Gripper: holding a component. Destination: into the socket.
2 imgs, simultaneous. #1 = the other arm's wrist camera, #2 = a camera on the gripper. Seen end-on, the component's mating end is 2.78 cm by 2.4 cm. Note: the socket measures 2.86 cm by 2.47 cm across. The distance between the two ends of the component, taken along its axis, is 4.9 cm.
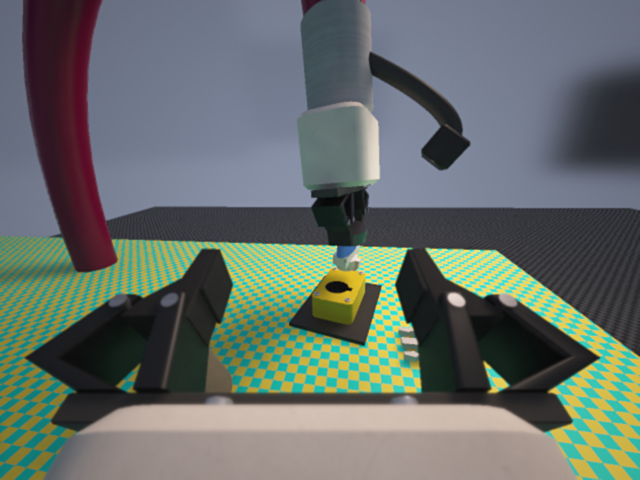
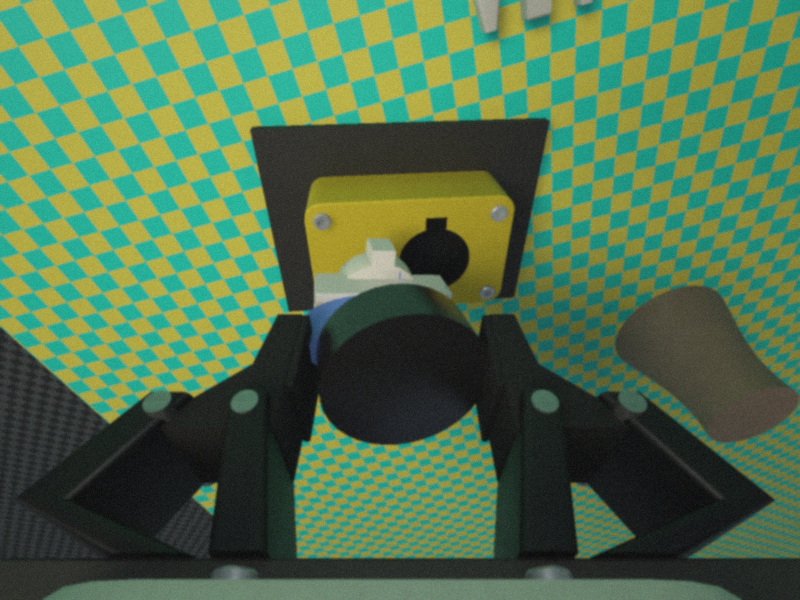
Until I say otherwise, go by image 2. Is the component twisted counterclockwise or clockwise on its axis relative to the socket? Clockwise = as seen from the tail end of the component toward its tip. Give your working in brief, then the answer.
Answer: Across its tip, its midline runs from [340, 280] to [400, 281]
Matched to the socket, that would run from [340, 284] to [400, 277]
So it's rolled about 8° clockwise
Answer: clockwise
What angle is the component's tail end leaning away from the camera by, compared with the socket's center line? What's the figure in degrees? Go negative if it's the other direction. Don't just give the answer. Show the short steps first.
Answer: If it were straight, the component would be seen about 34° from end-on
It's seen about 28° from end-on
Its tail end leans 34 - 28 = 6° closer to the camera, so its tip points farther from the camera
Answer: -6
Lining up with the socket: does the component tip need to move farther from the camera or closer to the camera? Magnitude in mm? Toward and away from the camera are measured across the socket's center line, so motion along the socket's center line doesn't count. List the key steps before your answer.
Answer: Image 2: tip at [371, 281], socket at [434, 260]
Image 1: tip at [345, 266], socket at [336, 286]
Let g be the gap along the axis, d the offset away from image 2's camera, and s the offset to the right in image 2
s ≈ -21.5 mm
In image 2 it looks -0.1 mm out along the axis: 0.54 g + 0.83 d + 0.12 s = -0.1
In image 1 it looks 22.3 mm out along the axis: 0.85 g + 0.08 d - 0.52 s = 22.3
Solving: g = 13.6 mm, d = -5.9 mm
Answer: 5.9 mm farther
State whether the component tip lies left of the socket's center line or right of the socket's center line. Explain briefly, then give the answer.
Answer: Tip at [371, 281], socket at [434, 260]
Gap along the axis ≈ 13.6 mm
Pushed straight in, it lands at [369, 258]
Its miss has a component of 63.2 px left
Scale that way ≈ 2.94 px/mm
Offset = 63.2 / 2.94 = 21.5 mm
Answer: left
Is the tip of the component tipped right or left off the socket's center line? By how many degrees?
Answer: 8 degrees left
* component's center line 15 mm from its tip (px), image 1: [346, 254]
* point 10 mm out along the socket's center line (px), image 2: [439, 276]
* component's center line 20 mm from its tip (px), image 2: [382, 314]
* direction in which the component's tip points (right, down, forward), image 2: [-0.21, -0.48, 0.85]
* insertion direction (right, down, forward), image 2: [-0.10, -0.59, 0.80]
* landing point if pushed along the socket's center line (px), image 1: [345, 277]
